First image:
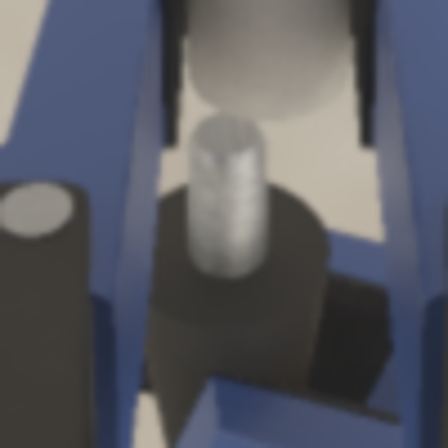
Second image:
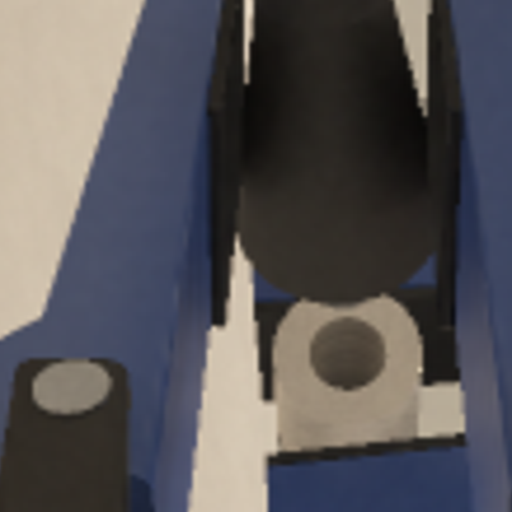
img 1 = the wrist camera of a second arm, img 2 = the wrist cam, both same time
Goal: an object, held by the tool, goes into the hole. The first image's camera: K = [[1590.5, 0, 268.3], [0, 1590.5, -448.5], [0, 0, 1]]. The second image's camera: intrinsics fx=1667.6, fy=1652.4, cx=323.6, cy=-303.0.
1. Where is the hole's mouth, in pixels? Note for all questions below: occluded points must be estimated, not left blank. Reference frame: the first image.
(268, 69)

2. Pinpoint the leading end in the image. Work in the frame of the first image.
(226, 133)

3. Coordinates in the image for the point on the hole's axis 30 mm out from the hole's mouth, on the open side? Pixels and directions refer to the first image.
(269, 316)

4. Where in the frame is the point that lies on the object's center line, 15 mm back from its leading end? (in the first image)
(227, 252)

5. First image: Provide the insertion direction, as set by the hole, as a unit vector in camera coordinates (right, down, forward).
[0.00, -0.96, -0.29]

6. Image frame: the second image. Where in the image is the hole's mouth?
(347, 353)

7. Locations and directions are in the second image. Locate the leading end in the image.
(344, 281)

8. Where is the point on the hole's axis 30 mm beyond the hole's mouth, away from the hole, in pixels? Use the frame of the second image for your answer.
(347, 198)

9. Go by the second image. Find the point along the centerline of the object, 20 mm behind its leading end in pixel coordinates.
(336, 175)

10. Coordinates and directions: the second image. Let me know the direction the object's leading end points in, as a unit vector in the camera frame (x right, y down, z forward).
[0.05, 0.76, 0.65]

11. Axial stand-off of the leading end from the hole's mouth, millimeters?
7.4 mm

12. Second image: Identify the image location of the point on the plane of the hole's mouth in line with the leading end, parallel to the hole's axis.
(344, 316)

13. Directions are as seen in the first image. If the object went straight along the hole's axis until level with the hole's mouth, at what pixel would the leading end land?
(226, 70)
